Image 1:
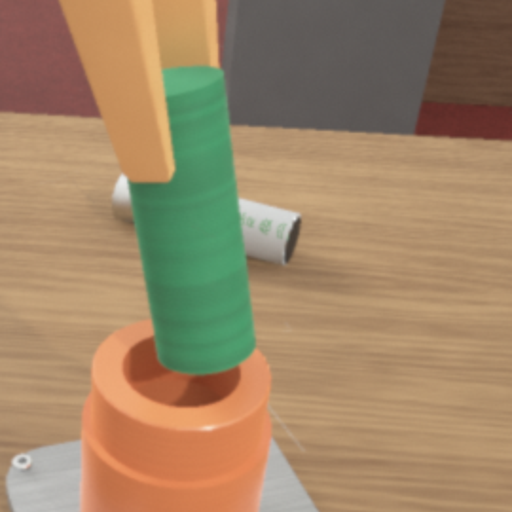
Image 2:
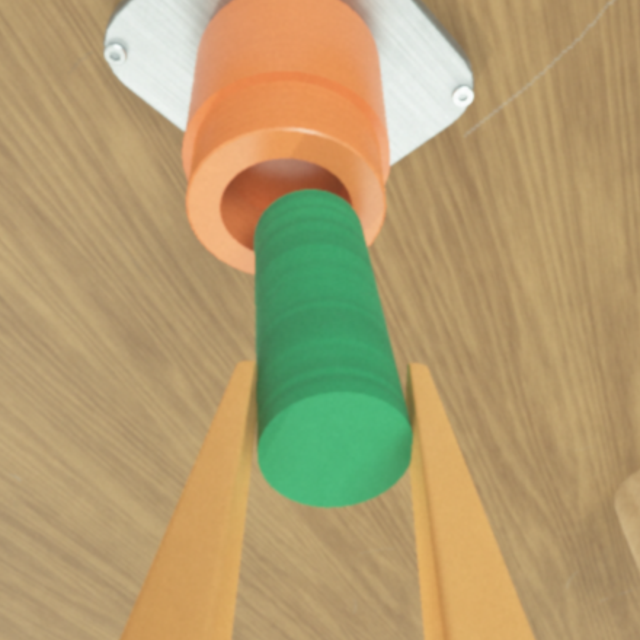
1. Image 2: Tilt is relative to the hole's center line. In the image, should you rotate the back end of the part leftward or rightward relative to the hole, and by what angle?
Leftward, 2.9°

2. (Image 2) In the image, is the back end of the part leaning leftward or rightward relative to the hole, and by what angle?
Rightward, 2.9°

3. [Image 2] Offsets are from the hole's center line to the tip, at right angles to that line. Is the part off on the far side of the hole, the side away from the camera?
Yes

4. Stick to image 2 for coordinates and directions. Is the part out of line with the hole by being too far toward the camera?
No

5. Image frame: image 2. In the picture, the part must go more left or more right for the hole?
More left

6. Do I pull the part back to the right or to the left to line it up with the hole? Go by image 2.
left

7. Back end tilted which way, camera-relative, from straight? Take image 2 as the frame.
Toward the camera.
